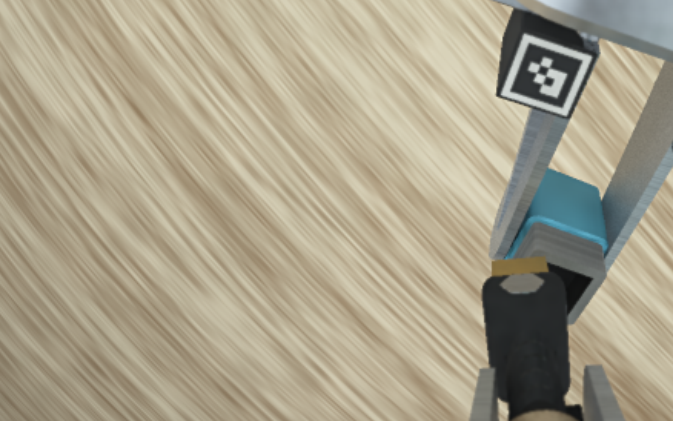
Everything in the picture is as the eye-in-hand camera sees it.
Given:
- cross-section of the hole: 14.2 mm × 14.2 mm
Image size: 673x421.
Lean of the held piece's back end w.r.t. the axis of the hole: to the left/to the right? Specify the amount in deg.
right, 4.1 deg
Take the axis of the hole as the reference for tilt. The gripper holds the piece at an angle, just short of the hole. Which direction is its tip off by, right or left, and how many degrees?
Left, 4.1 degrees
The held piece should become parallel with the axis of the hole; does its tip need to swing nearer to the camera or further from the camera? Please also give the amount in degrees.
nearer, 12.1 deg
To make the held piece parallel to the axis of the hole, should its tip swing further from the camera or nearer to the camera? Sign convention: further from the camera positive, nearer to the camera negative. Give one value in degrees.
-12.1
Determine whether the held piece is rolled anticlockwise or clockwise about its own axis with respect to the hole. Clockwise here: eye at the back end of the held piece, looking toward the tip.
anticlockwise
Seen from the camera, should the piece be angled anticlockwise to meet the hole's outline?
No
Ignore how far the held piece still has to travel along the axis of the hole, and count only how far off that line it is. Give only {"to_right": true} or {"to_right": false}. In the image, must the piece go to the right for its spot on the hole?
{"to_right": true}
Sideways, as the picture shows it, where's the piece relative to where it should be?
Too far left
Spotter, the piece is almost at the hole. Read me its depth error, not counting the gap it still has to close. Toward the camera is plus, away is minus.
+6 mm
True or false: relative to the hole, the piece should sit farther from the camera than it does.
True
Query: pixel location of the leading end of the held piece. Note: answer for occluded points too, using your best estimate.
(519, 275)
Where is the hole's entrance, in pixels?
(554, 289)
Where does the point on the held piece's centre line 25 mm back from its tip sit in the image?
(526, 331)
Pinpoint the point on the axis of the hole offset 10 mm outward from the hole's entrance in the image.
(555, 316)
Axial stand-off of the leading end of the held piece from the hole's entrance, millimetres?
1 mm
